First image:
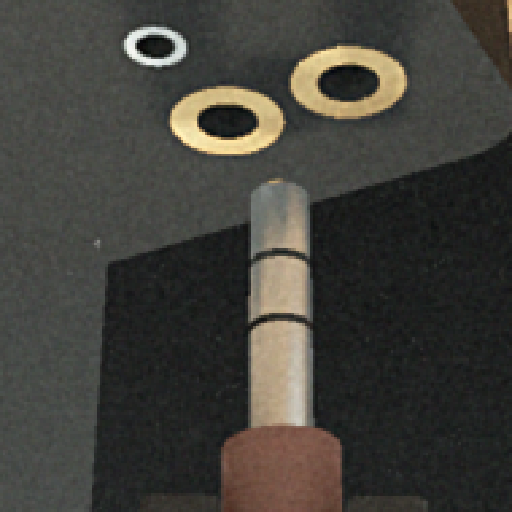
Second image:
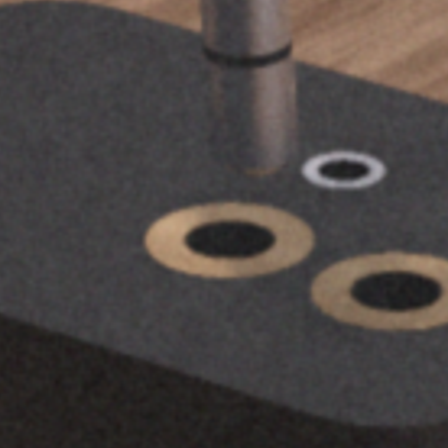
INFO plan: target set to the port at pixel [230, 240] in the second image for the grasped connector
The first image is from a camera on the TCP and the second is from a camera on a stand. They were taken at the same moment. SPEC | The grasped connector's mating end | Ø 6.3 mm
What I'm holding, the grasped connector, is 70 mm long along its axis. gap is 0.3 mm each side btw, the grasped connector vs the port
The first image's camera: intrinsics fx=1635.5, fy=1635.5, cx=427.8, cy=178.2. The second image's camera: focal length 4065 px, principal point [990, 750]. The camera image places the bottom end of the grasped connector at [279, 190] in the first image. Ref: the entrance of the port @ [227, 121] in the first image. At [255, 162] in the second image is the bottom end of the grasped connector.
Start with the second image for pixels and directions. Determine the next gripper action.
Shift the grasped connector 2.1 mm left and 5.4 mm away from the camera. Then slide it straight in.
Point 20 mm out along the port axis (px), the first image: [224, 275]
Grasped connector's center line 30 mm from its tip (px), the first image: [281, 448]
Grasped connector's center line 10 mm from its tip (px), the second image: [247, 37]
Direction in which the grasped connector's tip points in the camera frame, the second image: [-0.04, 0.82, 0.57]
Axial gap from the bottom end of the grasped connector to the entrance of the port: 9.0 mm
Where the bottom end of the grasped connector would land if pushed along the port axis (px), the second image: [259, 271]
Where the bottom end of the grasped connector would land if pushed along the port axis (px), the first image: [279, 123]
